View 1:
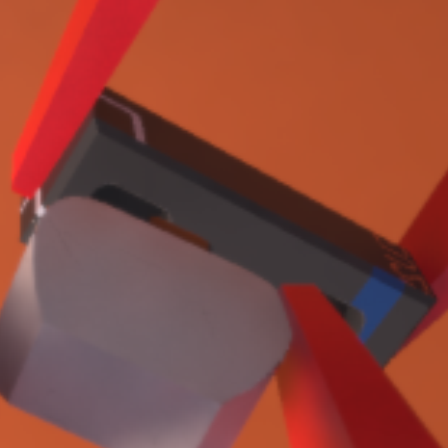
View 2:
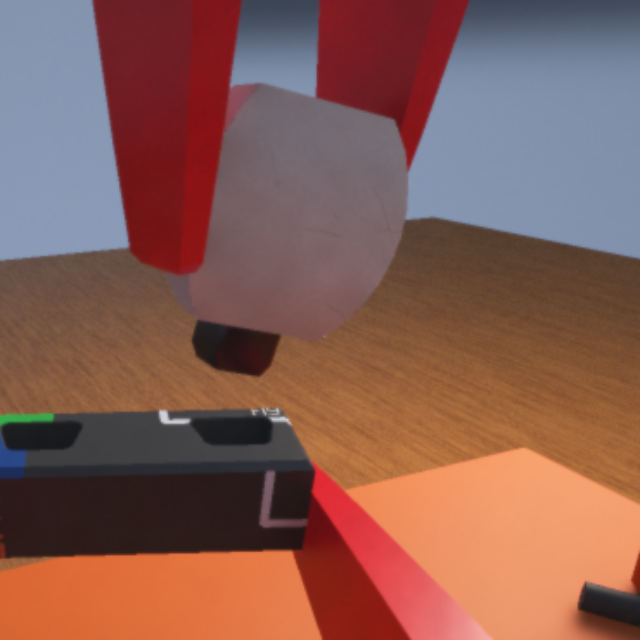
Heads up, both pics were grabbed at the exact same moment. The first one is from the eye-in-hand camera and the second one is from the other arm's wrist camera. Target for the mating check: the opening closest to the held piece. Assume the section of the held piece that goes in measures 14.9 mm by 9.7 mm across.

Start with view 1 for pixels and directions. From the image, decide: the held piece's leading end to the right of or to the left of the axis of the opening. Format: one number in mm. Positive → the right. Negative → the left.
+7
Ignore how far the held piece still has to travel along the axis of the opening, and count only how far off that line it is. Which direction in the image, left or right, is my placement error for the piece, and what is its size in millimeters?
Right, 7 mm
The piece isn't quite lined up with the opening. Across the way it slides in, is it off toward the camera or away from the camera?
toward
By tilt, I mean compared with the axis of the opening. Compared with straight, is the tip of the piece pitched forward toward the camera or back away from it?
The tip is pitched back away from the camera.
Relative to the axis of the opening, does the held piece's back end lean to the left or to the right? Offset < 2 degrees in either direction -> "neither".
left
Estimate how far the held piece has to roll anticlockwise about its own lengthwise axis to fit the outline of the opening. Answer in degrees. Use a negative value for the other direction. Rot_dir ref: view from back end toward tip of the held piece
-8
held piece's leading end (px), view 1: [169, 248]
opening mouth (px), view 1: [122, 226]
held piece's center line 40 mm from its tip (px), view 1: [118, 388]
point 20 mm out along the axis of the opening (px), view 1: [130, 284]
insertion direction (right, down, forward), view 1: [-0.07, -0.49, 0.87]
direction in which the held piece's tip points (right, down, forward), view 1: [0.18, -0.45, 0.87]
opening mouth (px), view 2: [234, 430]
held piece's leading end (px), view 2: [231, 366]
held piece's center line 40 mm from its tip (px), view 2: [304, 126]
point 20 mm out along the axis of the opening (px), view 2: [243, 336]
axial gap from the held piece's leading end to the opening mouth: 17 mm
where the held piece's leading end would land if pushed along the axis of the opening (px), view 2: [224, 447]
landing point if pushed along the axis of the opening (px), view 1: [160, 202]
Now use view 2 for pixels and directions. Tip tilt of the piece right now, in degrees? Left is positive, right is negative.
+12°
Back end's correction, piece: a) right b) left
b
